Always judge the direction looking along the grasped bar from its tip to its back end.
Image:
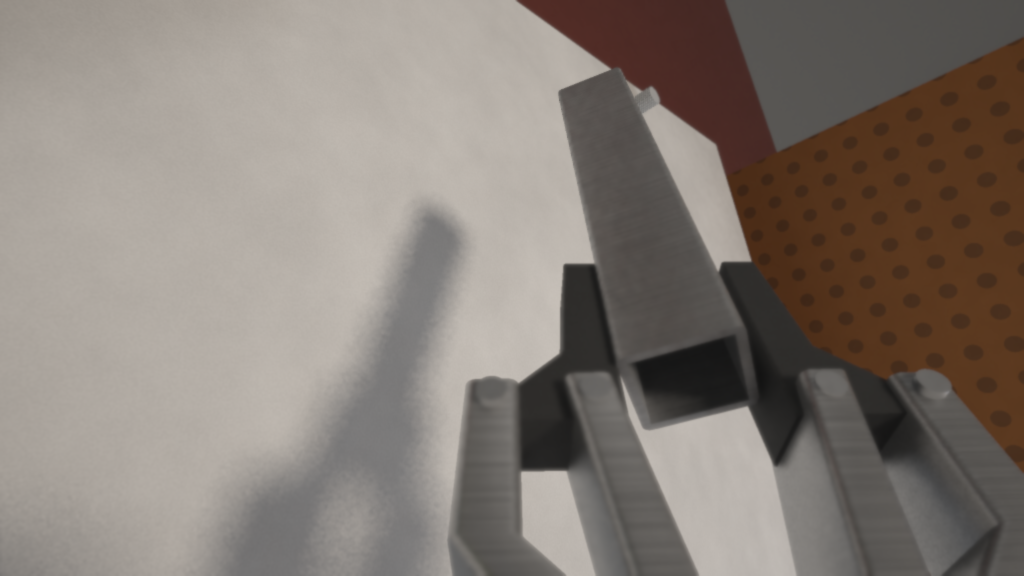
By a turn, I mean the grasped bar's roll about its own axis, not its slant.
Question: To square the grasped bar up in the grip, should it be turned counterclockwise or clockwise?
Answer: counterclockwise

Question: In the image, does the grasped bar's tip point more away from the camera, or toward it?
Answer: away

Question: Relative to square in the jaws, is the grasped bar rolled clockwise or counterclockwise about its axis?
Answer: clockwise
